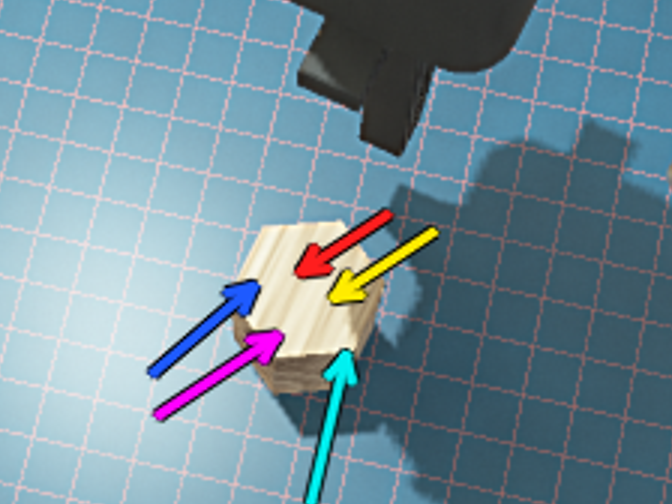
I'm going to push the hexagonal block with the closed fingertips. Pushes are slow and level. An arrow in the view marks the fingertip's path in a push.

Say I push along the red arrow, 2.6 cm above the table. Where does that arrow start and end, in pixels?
From (387, 215) to (301, 271)

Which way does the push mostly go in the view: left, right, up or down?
left

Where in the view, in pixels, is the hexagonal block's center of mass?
(305, 312)

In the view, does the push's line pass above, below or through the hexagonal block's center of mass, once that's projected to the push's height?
Above it

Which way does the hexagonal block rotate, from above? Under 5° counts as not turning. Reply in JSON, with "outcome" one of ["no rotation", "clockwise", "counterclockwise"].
{"outcome": "counterclockwise"}
